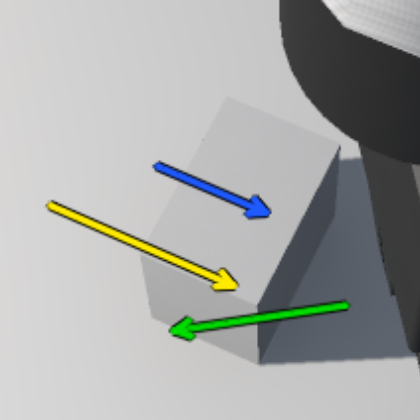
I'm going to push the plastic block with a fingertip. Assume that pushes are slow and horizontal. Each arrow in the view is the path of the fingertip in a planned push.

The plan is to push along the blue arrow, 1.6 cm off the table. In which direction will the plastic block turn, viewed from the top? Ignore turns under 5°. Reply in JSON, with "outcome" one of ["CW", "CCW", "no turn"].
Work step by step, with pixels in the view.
The push goes from (157, 166) to (265, 212).
In the view, it goes mostly right.
The center of mass is at (243, 233). Projected to the push's height, it's at (243, 243).
The push's line passes above the center of mass.
Pushing right, above the center of mass, turns it clockwise.
Answer: {"outcome": "CW"}
